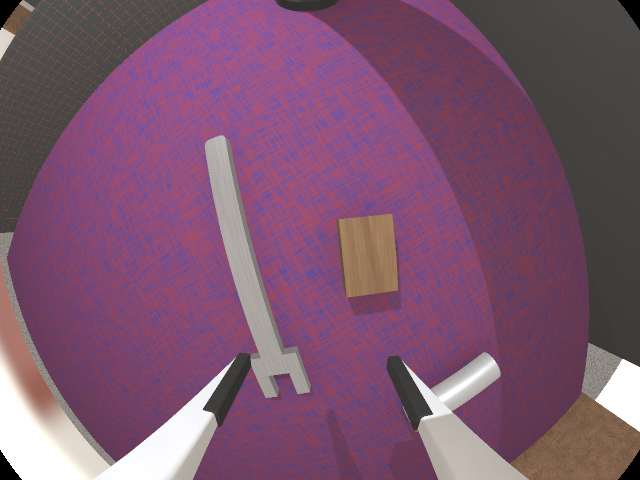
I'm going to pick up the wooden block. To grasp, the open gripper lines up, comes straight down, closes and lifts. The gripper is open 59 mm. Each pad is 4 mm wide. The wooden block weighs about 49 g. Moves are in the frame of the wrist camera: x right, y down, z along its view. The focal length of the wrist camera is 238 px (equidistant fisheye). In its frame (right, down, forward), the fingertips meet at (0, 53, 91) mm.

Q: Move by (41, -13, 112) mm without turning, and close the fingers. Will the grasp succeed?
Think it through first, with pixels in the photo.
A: Open fingertips: (333, 284) and (398, 284)
Their height above the table: 14 mm
Way in: clear.
The fingers overlap it by 16 mm from their tips.
Width at the pads: 43 mm
Once gripped, the pads press on it head-on.
Weight: about 49 g
Center of mass: (366, 254), 29 mm horizontally from the middle of where it's gripped
The pads can hold that.
Answer: Yes
